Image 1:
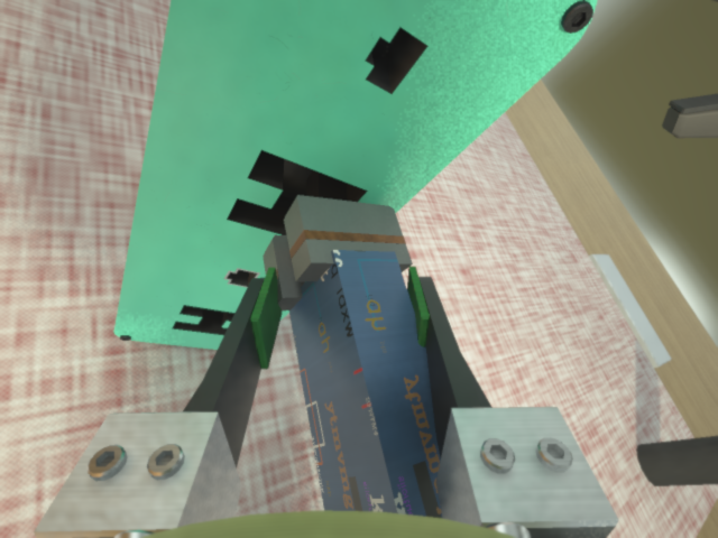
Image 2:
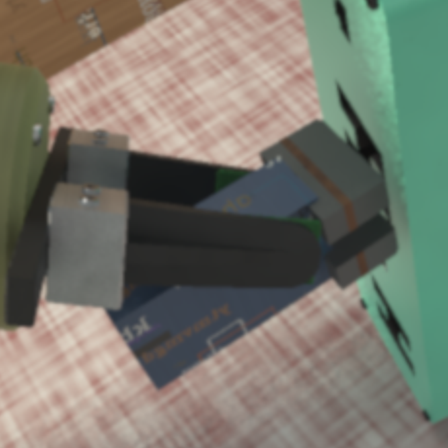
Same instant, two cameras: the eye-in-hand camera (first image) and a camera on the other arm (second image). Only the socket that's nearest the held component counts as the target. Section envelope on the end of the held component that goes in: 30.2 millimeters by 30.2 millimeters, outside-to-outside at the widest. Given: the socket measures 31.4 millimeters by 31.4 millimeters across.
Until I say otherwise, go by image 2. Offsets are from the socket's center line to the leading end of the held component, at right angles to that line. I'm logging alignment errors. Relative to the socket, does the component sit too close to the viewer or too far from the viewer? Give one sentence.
It sits too close to the viewer.

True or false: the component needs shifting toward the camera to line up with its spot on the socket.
False

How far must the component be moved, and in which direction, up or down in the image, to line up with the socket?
7.7 mm up

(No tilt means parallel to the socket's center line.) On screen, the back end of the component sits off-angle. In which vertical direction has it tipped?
Down

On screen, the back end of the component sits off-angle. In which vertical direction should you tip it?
Up

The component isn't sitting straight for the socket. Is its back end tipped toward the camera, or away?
Toward

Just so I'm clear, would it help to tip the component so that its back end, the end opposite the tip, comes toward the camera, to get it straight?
No

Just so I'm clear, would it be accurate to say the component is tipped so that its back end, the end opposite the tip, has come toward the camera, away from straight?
Yes
